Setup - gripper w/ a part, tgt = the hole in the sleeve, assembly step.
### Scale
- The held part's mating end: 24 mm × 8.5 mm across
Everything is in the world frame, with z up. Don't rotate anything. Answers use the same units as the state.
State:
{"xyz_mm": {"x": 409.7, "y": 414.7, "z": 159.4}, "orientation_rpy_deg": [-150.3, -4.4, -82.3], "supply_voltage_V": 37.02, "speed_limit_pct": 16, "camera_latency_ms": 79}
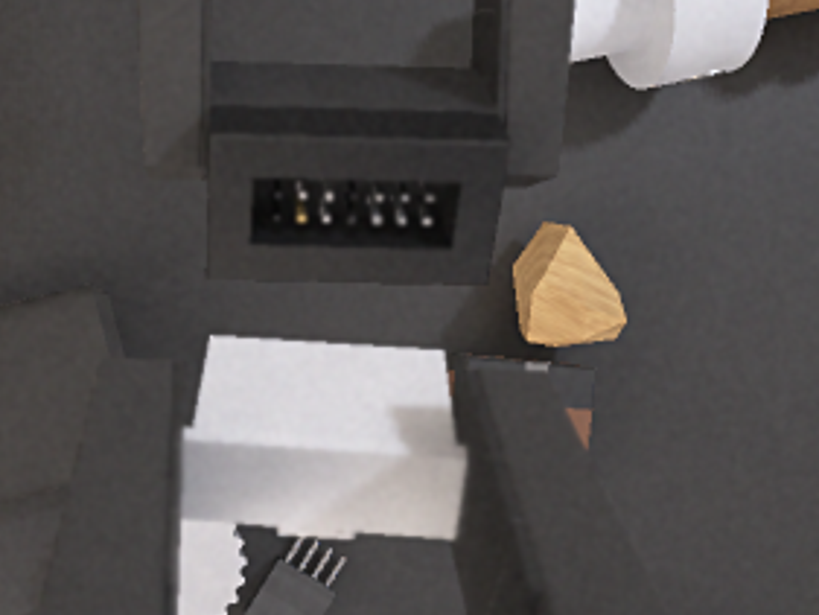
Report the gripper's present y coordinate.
414.7 mm
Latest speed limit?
16%
